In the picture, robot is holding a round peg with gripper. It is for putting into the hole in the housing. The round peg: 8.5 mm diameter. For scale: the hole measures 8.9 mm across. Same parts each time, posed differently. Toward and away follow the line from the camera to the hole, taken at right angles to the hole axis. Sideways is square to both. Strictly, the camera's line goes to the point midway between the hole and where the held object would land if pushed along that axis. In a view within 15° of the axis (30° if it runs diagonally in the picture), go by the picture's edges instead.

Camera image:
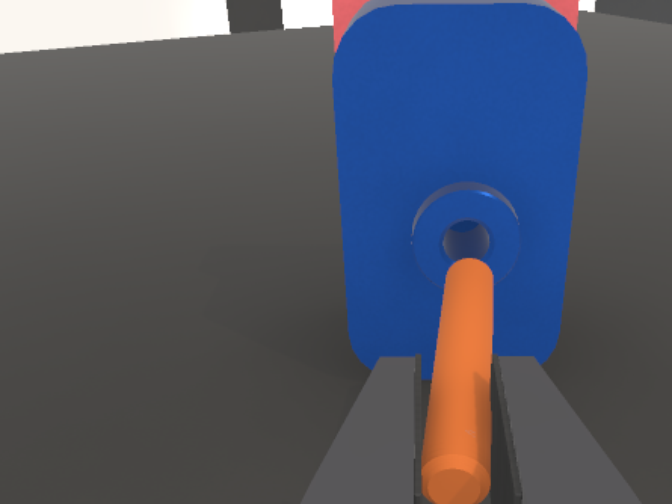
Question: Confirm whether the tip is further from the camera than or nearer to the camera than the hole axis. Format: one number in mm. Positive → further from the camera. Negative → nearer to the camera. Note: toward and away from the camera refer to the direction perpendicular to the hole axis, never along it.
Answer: +1.5
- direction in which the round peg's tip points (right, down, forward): [0.09, -0.55, 0.83]

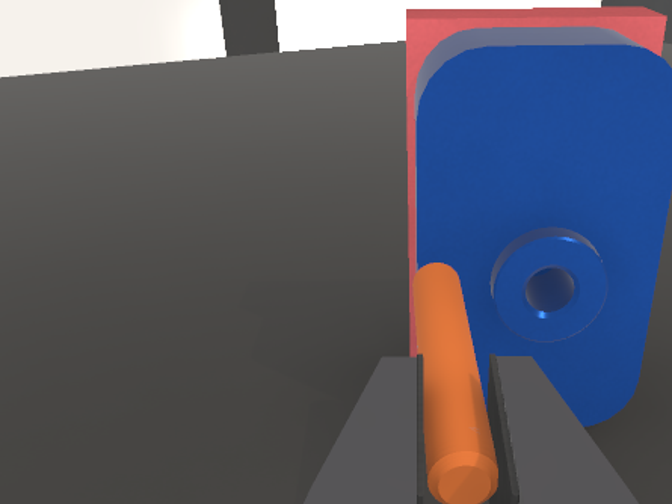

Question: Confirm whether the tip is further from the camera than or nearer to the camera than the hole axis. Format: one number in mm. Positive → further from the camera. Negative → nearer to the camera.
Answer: -7.6
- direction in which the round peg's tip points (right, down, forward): [-0.03, -0.54, 0.84]

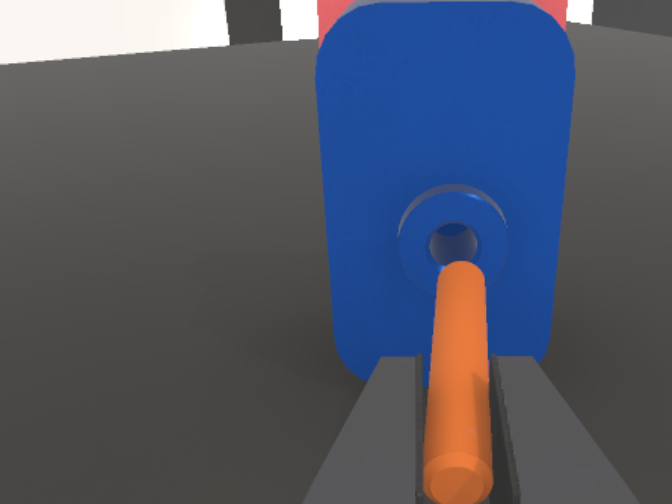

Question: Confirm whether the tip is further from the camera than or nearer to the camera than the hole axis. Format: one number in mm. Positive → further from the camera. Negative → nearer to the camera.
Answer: +3.0

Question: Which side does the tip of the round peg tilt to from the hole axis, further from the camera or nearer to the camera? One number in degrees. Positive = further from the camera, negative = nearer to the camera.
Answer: 0
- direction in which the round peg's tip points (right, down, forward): [0.06, -0.54, 0.84]

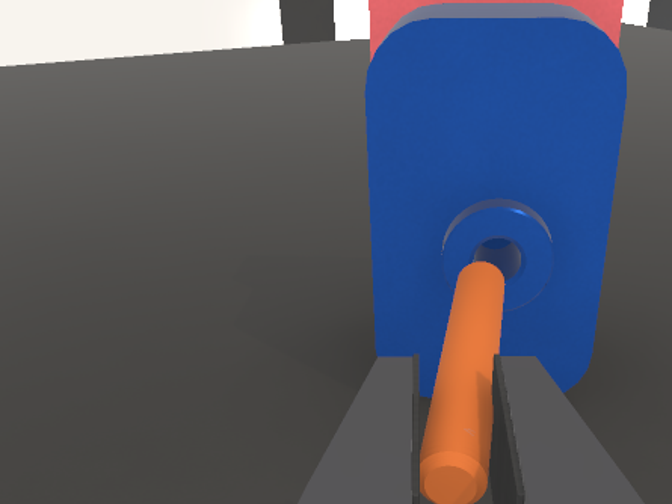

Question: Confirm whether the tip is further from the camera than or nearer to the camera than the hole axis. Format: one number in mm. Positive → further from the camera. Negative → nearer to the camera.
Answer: +0.4
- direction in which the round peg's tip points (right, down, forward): [0.13, -0.54, 0.83]

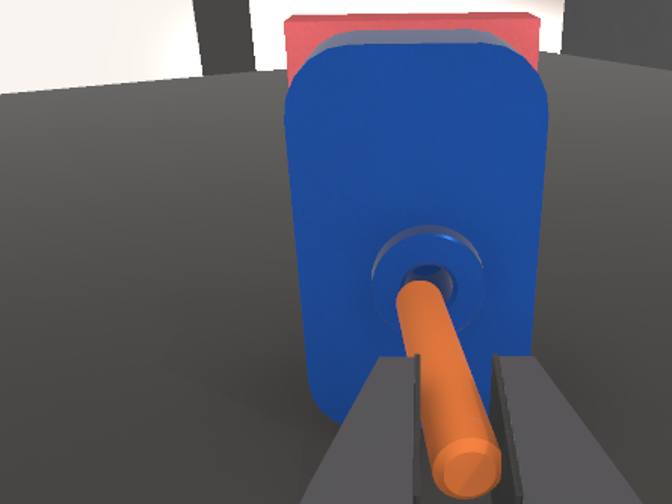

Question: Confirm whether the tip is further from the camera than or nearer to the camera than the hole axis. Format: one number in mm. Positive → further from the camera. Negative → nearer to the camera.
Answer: +1.3

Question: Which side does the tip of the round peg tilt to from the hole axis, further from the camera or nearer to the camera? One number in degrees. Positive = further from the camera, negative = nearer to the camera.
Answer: +3
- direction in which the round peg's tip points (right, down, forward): [-0.10, -0.46, 0.88]

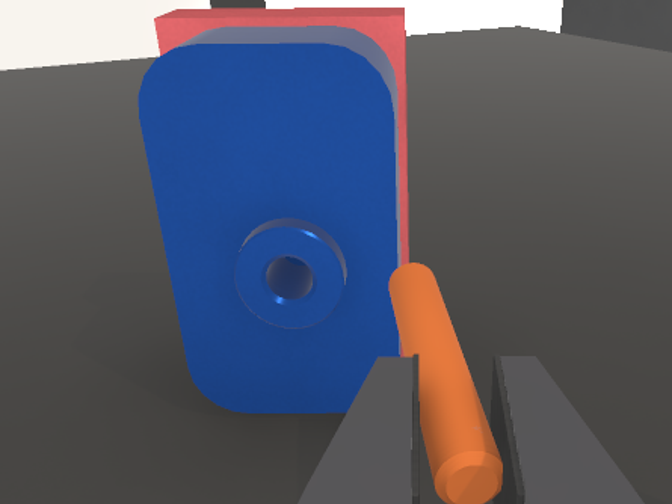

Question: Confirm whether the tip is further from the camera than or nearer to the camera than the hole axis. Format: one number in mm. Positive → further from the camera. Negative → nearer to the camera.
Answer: -8.0
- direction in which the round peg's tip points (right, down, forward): [-0.13, -0.53, 0.84]

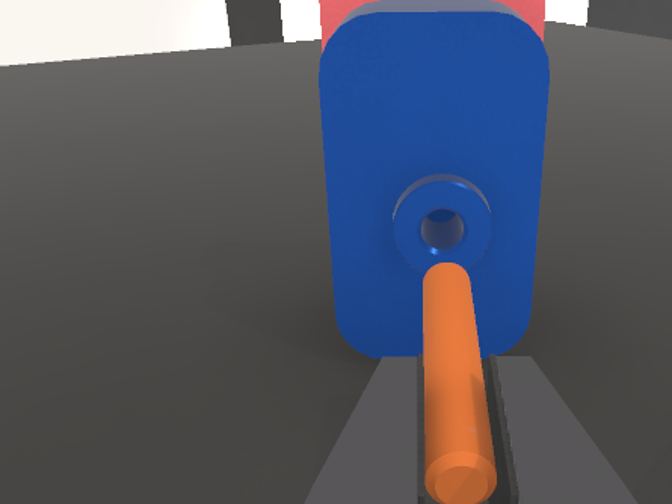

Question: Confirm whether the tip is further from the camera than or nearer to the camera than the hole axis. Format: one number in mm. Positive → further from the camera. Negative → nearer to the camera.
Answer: 0.0

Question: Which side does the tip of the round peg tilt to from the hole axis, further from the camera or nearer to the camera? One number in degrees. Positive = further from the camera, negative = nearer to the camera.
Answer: 0
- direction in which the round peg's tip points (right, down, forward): [0.00, -0.54, 0.84]

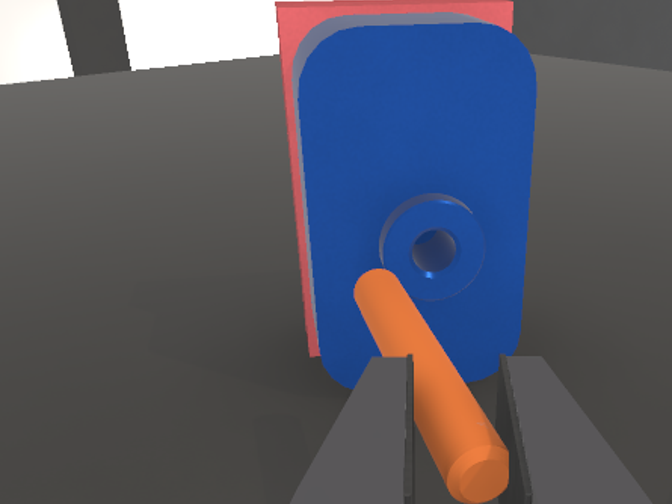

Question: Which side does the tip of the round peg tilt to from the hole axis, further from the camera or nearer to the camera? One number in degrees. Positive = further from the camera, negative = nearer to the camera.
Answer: -2
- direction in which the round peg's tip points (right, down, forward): [-0.26, -0.50, 0.82]
